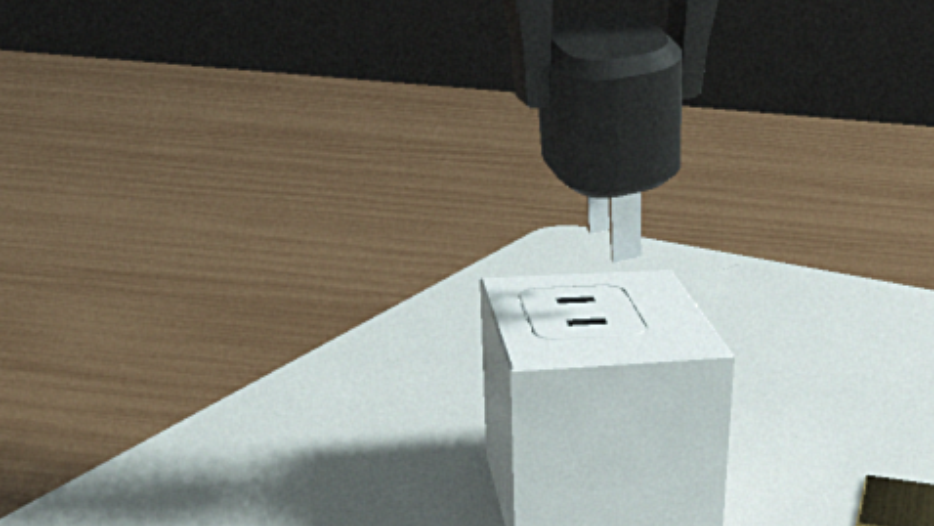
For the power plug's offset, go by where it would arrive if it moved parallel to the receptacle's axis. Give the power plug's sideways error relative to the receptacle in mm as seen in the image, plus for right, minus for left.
+6.8 mm
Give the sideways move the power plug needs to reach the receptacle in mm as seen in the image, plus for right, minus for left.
-6.8 mm
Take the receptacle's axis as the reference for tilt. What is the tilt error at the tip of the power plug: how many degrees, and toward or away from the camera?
13° away from the camera
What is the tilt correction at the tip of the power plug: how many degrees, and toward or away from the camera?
13° toward the camera
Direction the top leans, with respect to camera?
Toward the camera.
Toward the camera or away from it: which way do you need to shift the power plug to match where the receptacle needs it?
Toward
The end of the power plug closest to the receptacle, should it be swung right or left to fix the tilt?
It should be swung left.
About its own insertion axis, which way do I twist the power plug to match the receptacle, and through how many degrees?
Clockwise, through 11 degrees.
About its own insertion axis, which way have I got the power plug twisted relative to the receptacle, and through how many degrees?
Counterclockwise, through 11 degrees.
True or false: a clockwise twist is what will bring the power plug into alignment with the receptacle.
True
